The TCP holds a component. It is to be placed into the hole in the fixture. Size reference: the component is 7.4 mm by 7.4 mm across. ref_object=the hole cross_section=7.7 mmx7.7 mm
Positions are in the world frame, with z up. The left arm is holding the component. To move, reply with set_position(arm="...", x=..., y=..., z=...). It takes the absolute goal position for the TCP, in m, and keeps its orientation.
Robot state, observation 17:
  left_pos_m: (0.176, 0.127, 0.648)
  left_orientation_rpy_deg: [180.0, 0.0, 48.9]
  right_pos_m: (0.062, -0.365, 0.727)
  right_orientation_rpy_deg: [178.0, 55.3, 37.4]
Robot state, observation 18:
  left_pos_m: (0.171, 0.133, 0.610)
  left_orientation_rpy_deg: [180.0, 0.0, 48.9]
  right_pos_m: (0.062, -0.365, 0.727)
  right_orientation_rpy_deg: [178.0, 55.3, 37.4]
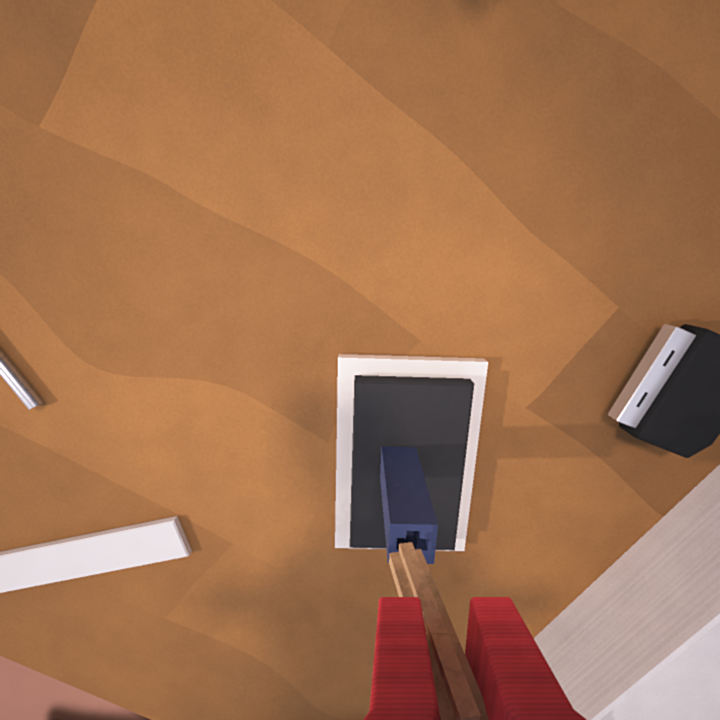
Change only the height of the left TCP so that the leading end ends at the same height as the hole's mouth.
set_position(arm="left", x=0.171, y=0.133, z=0.605)

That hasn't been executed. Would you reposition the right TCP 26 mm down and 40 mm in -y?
set_position(arm="right", x=0.062, y=-0.405, z=0.701)
